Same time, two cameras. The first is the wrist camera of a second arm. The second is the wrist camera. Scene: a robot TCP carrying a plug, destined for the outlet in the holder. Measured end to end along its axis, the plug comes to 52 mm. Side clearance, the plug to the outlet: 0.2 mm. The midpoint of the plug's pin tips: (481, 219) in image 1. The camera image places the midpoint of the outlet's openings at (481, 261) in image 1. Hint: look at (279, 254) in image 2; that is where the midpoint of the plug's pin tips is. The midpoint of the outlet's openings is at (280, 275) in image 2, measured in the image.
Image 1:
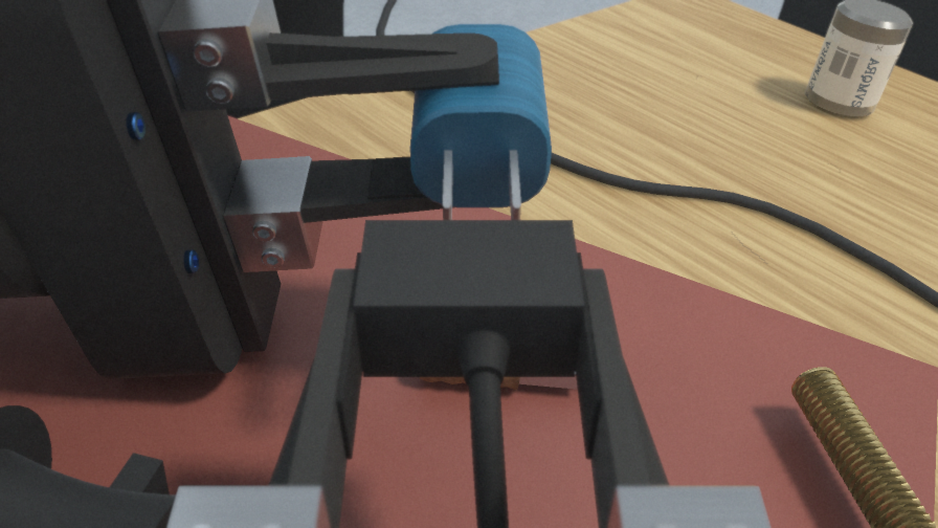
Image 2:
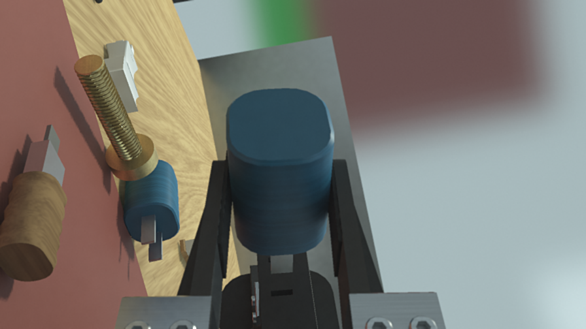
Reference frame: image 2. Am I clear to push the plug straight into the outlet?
Yes. It's lined up and straight, so guide it straight in.
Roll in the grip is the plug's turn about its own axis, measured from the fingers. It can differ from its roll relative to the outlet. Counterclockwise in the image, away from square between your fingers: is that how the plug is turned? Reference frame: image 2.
Yes
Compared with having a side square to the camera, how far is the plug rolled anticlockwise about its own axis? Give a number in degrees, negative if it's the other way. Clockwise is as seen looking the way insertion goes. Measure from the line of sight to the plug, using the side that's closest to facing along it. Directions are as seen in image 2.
+4
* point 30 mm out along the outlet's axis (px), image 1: (480, 158)
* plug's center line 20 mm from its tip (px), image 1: (480, 155)
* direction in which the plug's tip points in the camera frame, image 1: [0.00, 0.69, -0.73]
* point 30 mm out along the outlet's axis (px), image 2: (279, 213)
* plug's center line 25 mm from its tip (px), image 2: (279, 198)
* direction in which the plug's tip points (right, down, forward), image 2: [-0.01, 0.72, 0.69]
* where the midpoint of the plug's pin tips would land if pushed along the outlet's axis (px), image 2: (280, 275)
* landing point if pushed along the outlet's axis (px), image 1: (482, 261)
